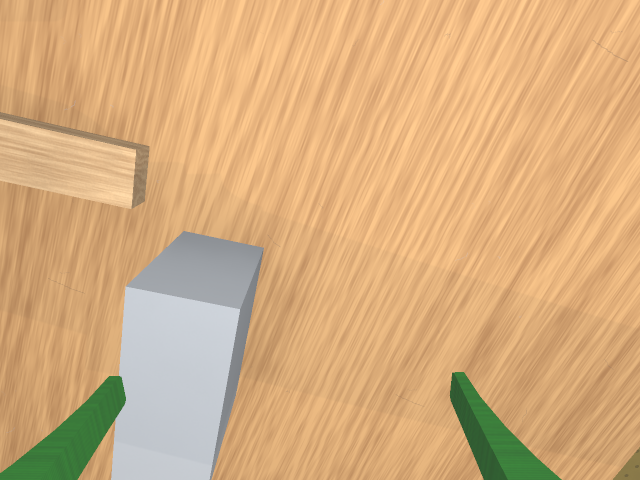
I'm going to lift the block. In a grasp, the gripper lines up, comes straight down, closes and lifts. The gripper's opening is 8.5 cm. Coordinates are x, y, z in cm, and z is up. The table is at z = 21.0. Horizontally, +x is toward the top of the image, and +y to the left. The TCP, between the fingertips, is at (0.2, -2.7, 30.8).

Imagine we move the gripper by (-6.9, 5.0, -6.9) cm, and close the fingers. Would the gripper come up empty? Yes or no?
No

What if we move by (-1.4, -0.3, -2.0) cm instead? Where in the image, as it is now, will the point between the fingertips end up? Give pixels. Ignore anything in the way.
(302, 381)

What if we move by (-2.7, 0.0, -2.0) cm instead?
(294, 411)

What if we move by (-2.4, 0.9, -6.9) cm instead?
(280, 326)

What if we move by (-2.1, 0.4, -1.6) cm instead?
(281, 405)
